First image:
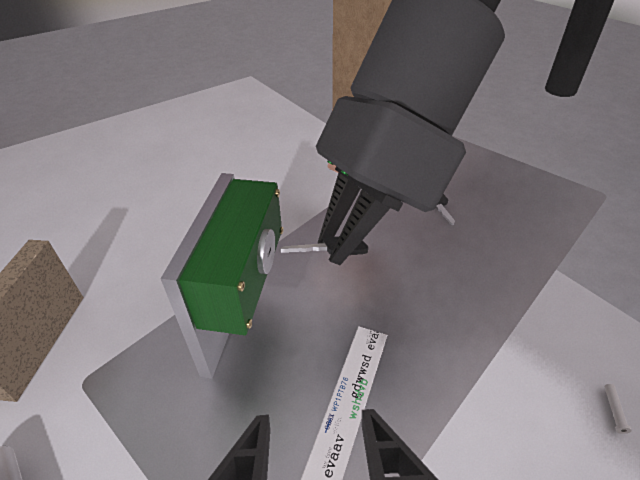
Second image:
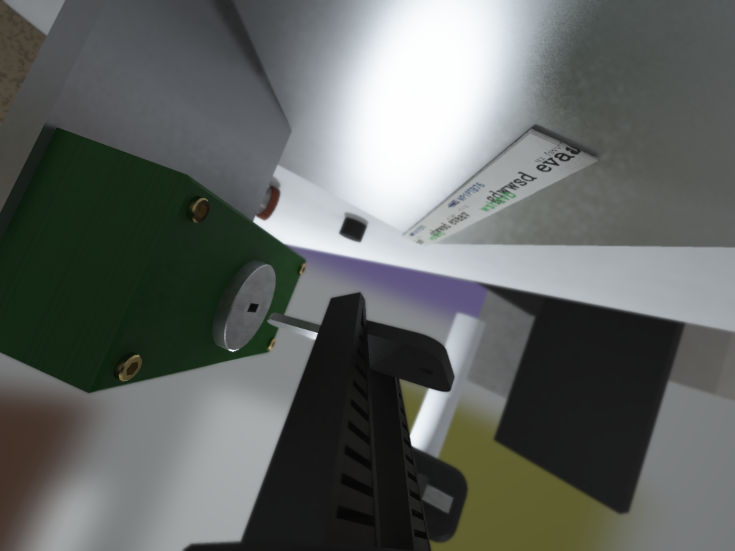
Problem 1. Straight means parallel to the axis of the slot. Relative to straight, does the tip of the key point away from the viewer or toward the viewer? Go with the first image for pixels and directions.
toward

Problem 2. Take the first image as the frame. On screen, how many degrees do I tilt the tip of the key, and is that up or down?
10°, up

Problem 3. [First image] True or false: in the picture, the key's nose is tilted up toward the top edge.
False

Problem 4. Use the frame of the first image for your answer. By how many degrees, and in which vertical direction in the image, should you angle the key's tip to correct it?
10° up

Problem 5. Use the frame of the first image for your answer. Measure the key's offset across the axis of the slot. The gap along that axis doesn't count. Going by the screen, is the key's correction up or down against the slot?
The correction is down on the screen.

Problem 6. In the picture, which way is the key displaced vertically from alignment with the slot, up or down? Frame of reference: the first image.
Up

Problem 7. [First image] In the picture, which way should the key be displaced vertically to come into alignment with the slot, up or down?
Down
